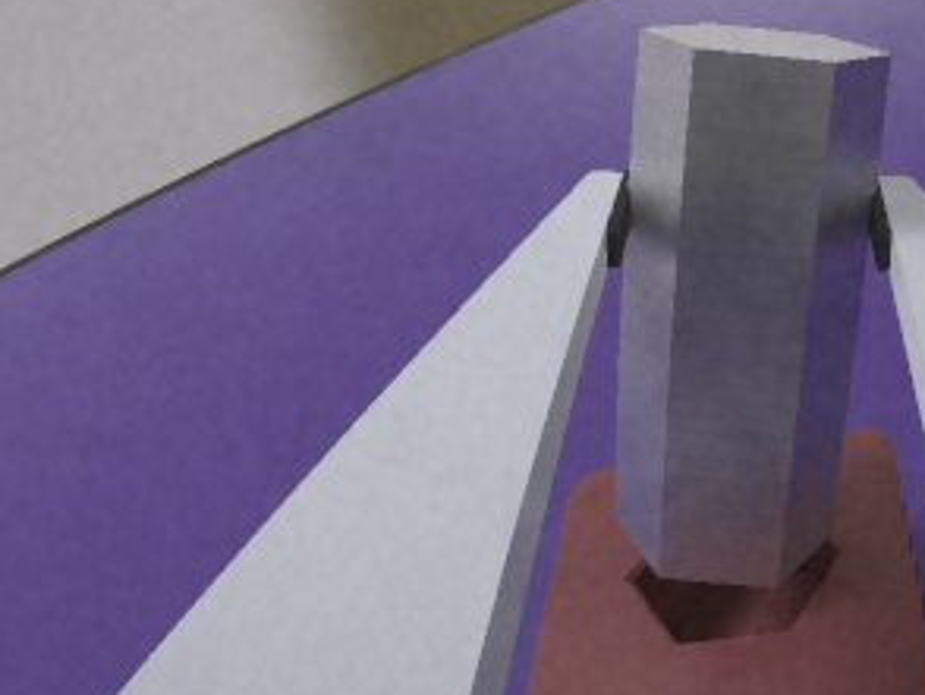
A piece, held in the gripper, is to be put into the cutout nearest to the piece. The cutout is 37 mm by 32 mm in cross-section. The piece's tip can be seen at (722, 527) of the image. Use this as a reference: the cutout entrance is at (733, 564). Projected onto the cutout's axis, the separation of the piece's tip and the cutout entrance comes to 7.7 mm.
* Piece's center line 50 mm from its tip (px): (745, 250)
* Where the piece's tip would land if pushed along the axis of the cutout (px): (733, 557)
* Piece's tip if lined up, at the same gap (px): (721, 534)
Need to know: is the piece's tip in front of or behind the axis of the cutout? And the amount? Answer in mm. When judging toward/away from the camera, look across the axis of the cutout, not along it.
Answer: Behind, 1.6 mm
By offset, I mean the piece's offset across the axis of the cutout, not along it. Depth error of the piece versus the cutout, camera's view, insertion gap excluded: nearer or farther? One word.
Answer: farther
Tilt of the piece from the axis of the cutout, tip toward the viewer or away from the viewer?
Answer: Toward
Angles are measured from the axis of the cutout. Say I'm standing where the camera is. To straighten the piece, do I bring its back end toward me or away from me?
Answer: Toward
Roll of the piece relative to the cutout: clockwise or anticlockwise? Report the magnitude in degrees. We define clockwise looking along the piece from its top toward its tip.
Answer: 0.0°
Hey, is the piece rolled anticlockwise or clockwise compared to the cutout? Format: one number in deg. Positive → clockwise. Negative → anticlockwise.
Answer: 0.0
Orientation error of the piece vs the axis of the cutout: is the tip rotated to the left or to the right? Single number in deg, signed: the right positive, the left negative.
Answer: -19.7
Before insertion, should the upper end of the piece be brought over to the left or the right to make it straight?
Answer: left
